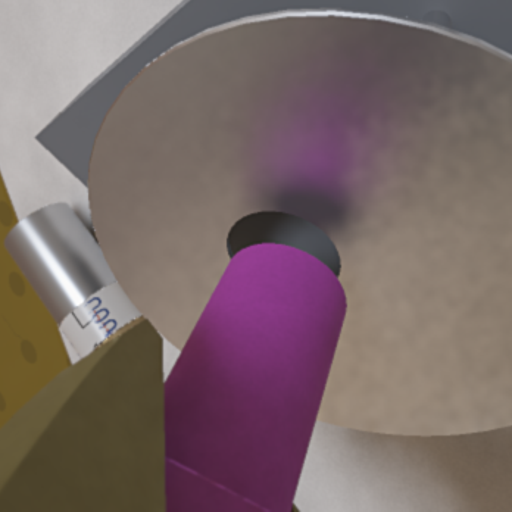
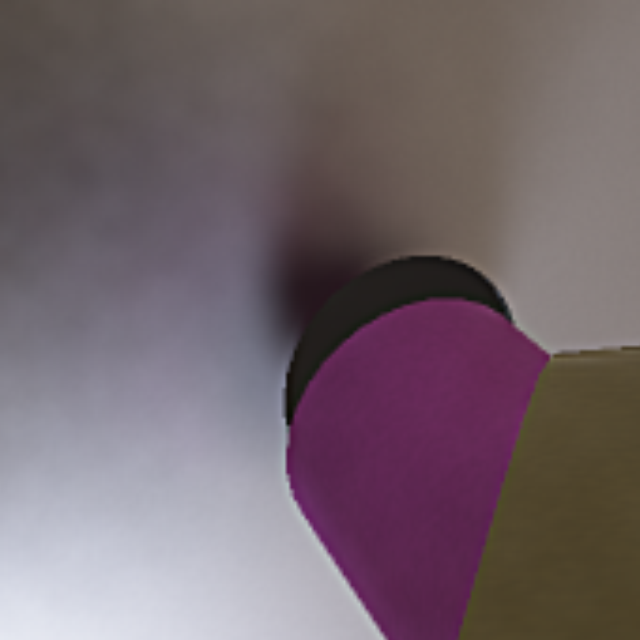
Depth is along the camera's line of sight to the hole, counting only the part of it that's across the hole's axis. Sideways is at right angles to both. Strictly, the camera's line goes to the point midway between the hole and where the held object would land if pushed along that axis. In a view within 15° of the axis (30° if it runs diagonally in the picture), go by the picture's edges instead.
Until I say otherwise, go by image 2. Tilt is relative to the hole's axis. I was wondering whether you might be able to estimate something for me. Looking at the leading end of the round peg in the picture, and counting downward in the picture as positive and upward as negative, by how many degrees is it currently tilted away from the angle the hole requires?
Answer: -3°

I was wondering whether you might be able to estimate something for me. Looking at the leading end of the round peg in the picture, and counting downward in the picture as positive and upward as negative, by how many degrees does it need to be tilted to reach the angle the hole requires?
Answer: +3°

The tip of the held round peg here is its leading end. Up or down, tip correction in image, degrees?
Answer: Down 3°

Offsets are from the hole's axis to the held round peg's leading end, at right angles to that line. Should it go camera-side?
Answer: No.

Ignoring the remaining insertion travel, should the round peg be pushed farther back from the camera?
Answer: Yes.

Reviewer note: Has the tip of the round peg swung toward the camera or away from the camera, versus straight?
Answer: The tip has swung 3° toward the camera.

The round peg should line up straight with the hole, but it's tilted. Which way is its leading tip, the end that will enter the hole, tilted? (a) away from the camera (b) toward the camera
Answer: b

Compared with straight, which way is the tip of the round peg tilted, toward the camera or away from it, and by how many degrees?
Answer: Toward the camera, 3°

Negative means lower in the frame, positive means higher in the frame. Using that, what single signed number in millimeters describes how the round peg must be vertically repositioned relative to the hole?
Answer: +2 mm

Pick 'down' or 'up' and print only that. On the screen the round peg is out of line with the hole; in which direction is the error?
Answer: down
